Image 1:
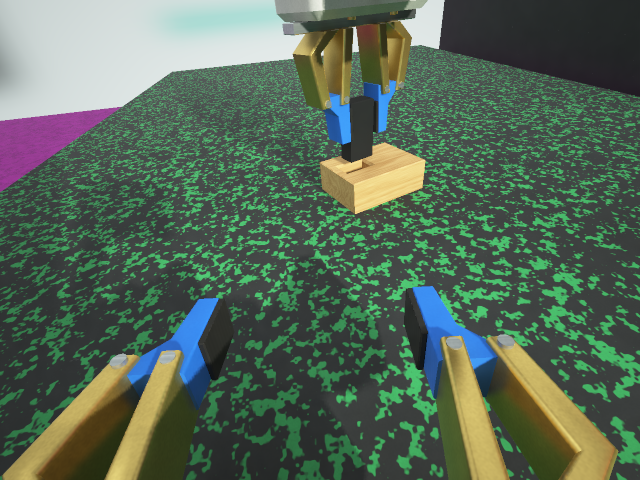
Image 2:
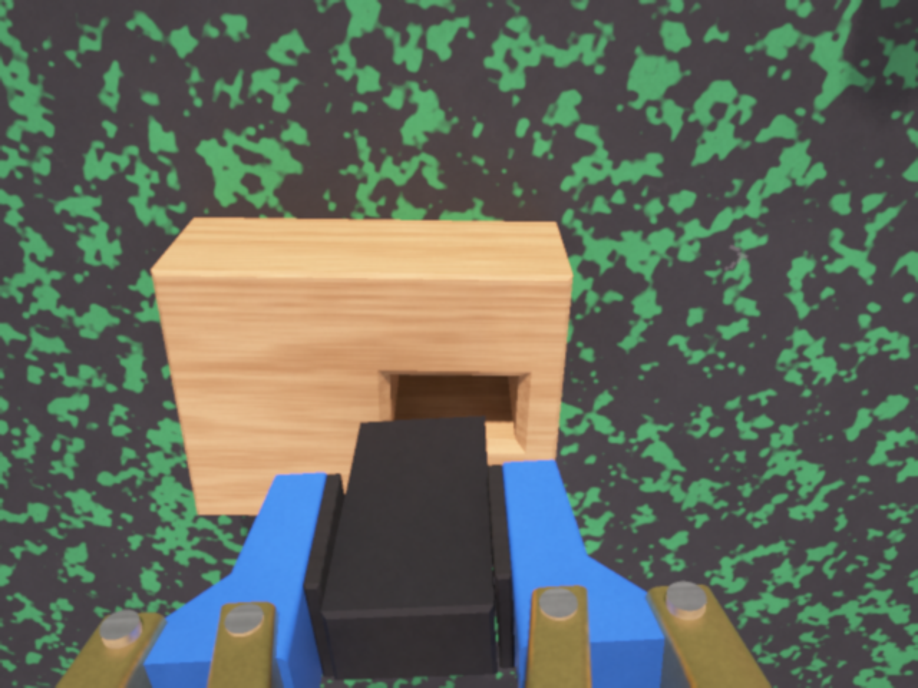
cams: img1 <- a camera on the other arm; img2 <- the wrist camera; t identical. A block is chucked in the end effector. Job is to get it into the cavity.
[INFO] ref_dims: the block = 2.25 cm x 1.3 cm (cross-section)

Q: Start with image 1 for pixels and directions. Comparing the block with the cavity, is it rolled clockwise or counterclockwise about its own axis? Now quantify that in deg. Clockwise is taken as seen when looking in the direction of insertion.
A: counterclockwise, 4.6°

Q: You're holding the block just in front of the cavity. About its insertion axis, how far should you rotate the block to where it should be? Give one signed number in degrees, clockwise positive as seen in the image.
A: +4.6°

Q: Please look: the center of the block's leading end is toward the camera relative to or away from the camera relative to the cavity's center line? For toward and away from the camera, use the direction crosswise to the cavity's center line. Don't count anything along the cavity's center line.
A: away
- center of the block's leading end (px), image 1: (357,157)
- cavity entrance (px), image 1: (355,165)
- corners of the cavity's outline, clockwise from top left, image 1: (338,166), (361,159), (371,164), (347,172)
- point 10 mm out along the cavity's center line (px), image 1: (354,153)
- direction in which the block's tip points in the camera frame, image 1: [0.05, 0.78, 0.62]
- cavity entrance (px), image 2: (453,413)
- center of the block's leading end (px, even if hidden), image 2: (425,446)
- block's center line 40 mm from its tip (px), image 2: (413,615)
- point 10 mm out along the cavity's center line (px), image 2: (453,445)
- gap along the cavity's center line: 4.4 mm
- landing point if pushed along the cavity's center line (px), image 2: (426,432)
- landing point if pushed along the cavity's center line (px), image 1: (357,162)

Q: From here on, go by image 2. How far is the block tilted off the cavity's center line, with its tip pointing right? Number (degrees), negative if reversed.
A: 0.6
